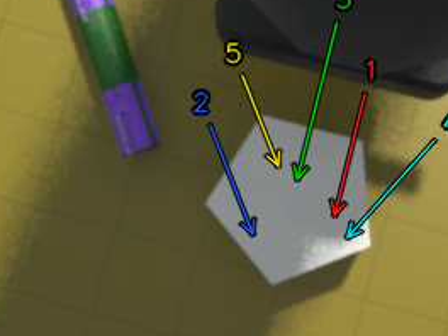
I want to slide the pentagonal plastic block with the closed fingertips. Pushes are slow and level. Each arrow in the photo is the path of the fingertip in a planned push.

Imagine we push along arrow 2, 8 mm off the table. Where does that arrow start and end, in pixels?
From [210, 124] to [252, 234]

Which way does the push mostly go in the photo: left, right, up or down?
down

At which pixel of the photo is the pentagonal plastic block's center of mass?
[292, 198]

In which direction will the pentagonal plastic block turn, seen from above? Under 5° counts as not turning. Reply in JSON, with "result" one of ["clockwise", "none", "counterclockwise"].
{"result": "counterclockwise"}
